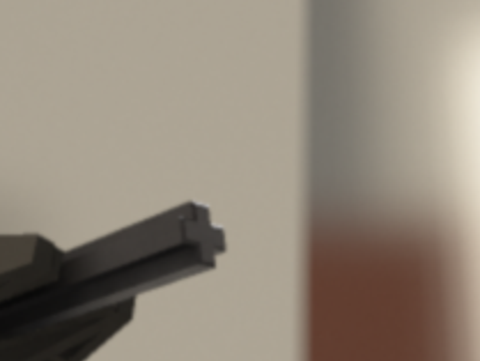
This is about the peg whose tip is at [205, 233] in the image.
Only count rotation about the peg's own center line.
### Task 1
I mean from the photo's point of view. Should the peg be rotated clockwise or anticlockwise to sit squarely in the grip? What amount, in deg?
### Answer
Clockwise, 19°
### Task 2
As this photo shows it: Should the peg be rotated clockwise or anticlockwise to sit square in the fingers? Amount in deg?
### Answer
Clockwise, 19°
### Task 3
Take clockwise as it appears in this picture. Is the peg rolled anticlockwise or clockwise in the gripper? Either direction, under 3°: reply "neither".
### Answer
Anticlockwise
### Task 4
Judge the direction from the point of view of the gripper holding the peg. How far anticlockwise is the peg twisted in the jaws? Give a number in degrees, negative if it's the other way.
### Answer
-19
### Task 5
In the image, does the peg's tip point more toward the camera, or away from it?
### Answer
Toward
